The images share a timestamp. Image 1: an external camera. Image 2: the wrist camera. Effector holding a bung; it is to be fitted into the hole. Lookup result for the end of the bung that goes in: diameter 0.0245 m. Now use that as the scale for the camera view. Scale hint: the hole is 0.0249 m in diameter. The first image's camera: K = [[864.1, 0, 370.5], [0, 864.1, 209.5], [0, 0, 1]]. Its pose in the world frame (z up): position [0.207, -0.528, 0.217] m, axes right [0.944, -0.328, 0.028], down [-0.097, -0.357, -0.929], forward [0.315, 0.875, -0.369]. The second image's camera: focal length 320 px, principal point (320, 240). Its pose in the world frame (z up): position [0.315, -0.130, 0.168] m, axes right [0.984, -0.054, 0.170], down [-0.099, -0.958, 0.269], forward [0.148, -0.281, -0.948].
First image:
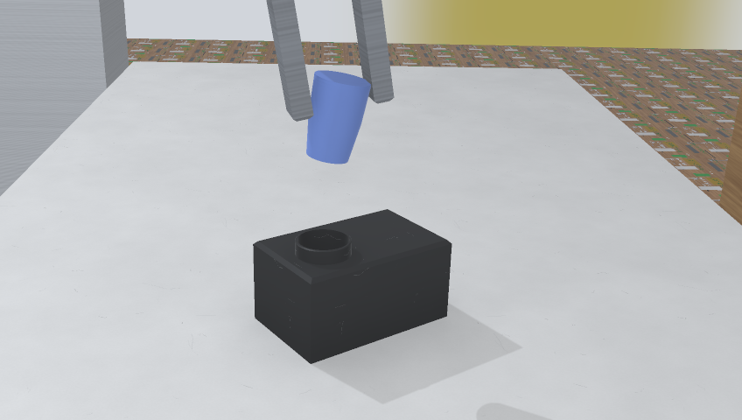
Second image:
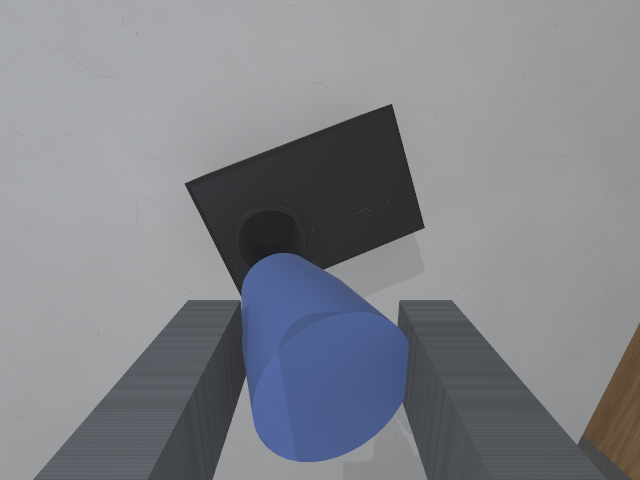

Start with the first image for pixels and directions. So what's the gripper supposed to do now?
Tilt the bung's back end 10.4 degrees to the left, pivoting on its tip. Move the bung 1.5 mm to the left. Then slide it straight in.
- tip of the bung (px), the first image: (327, 156)
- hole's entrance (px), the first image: (323, 239)
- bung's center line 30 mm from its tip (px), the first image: (339, 93)
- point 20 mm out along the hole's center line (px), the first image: (323, 200)
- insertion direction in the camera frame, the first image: [-0.03, 0.93, 0.37]
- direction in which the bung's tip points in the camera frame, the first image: [-0.21, 0.92, 0.33]
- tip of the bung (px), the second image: (280, 289)
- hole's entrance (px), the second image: (271, 242)
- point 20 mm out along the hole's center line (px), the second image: (272, 260)
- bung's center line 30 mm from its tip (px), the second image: (322, 361)
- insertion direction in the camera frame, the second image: [-0.17, -0.27, 0.95]
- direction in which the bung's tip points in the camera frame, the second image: [-0.35, -0.27, 0.90]
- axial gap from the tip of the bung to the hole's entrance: 41.7 mm
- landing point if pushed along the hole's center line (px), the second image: (275, 243)
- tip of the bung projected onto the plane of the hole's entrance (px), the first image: (326, 239)
